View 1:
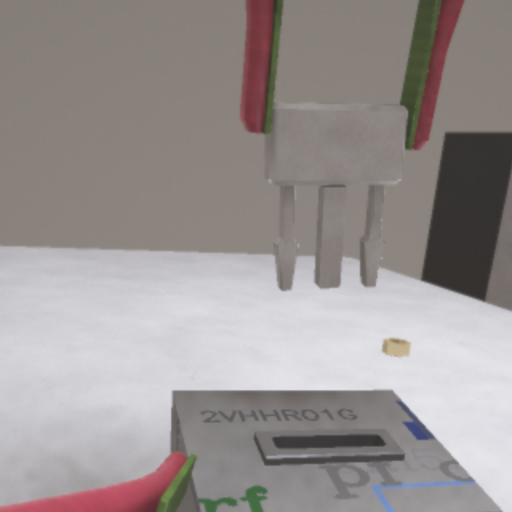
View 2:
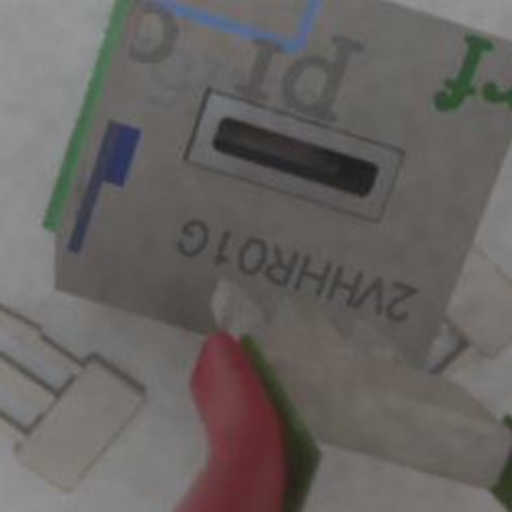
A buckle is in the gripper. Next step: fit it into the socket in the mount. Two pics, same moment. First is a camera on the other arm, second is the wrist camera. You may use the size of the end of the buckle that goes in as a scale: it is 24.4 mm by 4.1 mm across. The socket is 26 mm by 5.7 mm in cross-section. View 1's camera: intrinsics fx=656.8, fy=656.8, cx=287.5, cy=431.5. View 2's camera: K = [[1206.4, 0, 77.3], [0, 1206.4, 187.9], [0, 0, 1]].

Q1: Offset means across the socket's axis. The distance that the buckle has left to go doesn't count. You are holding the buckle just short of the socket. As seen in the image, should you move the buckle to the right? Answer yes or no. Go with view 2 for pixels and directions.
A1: Yes
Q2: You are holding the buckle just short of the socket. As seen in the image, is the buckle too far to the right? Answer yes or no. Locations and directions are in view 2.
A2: No
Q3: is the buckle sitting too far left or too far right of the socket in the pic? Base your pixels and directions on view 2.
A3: too far left
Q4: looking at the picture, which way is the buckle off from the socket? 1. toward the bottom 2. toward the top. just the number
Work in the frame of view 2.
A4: 1
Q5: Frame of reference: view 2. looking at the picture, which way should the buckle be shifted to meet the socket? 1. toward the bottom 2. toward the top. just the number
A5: 2
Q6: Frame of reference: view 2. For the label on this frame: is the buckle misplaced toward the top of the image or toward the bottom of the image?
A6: Bottom
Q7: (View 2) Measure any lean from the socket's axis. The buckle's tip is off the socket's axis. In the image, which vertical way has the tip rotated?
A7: Up
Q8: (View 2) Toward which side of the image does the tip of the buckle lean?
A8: Left
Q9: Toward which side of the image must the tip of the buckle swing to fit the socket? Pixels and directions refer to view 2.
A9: Right
